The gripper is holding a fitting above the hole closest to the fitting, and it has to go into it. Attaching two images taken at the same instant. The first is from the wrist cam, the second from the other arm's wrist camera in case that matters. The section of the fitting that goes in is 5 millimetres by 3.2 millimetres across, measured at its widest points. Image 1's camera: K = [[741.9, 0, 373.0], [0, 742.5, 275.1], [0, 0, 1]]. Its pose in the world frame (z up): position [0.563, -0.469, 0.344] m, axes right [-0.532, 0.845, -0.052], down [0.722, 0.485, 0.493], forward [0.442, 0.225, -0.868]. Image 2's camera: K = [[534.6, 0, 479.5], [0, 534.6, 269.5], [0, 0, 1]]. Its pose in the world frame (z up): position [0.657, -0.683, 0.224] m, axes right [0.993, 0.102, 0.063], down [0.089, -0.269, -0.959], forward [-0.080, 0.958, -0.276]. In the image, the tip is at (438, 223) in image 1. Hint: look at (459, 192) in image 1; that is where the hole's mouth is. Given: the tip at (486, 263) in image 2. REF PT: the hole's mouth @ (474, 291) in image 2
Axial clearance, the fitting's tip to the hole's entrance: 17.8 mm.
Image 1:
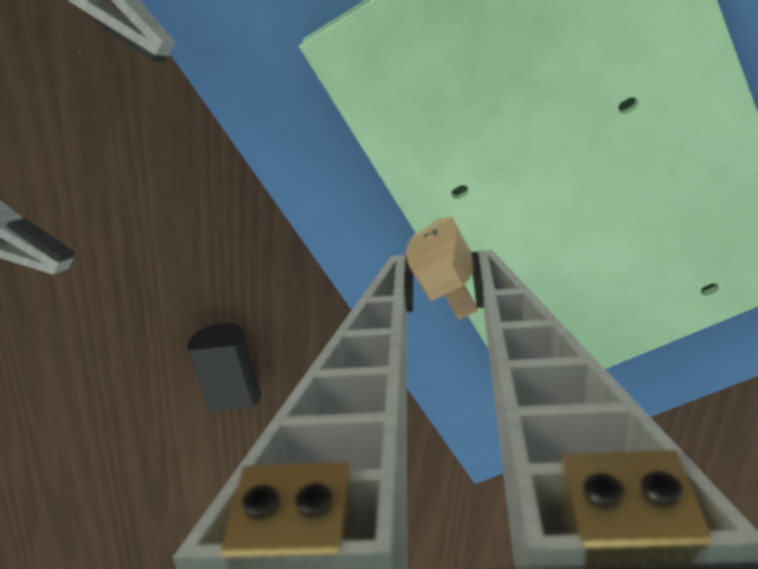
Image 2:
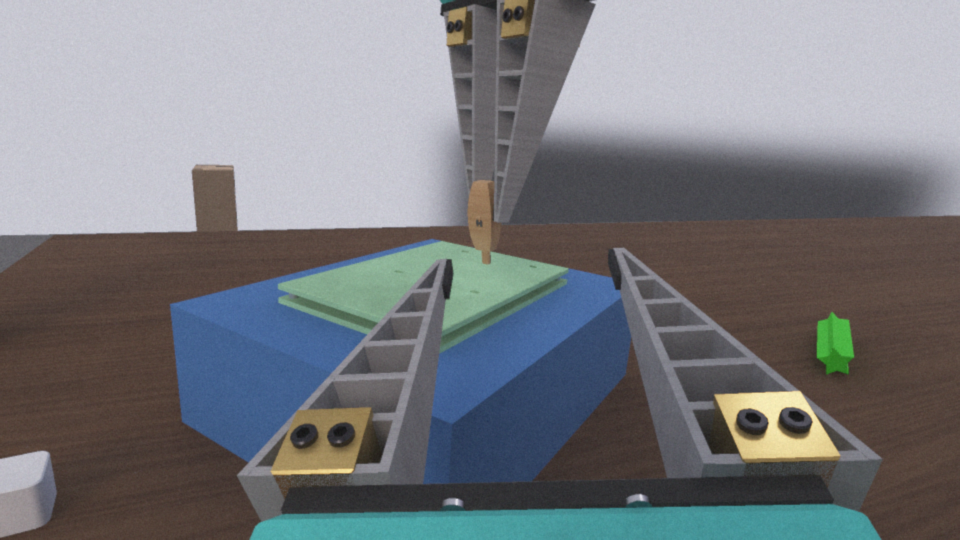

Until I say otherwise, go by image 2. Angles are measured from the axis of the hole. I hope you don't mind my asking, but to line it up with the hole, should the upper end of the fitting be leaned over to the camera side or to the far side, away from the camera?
Far side
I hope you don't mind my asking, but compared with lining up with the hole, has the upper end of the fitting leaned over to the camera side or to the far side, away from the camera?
Camera side
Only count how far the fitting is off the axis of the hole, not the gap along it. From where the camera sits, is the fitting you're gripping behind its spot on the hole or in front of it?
In front
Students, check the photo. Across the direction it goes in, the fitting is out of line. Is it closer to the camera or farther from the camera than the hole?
Closer
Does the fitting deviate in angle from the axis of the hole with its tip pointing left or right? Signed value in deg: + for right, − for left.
+6
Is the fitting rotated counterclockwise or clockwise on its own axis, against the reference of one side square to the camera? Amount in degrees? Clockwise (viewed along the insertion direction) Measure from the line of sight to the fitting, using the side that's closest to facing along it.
Can't tell exactly from this view: probably between 61° clockwise and 12° clockwise. A closer look or another angle would help.
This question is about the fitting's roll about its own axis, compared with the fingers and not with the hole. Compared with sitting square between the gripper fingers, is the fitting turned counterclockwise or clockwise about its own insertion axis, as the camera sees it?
Counterclockwise
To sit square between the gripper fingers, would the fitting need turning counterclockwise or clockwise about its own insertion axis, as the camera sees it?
Clockwise
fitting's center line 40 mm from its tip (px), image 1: (441, 277)
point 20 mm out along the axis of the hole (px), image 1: (463, 220)
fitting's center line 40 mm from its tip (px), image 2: (483, 188)
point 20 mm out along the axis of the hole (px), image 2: (477, 256)
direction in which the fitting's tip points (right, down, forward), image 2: [0.04, 0.94, 0.34]
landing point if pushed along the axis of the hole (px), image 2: (484, 295)
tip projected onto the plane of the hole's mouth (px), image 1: (437, 198)
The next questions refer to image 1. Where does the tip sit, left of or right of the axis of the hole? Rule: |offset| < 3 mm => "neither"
left
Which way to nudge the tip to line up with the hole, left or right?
right
